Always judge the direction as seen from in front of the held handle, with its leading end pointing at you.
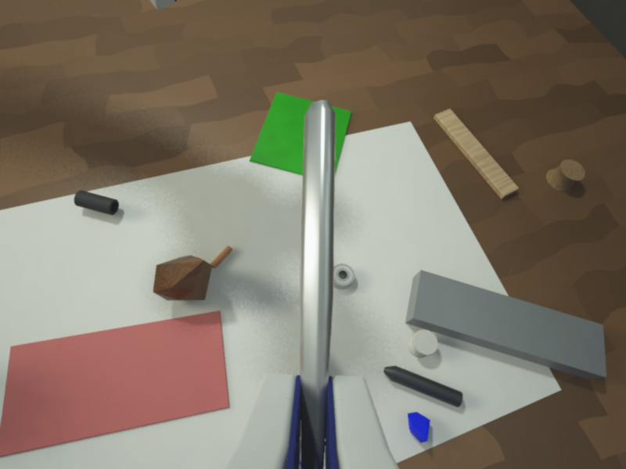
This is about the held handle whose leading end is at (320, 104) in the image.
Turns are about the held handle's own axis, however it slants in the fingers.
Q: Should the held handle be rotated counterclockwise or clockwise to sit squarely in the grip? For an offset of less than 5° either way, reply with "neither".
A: counterclockwise
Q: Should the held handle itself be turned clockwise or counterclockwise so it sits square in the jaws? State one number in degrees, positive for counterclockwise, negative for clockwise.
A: +27
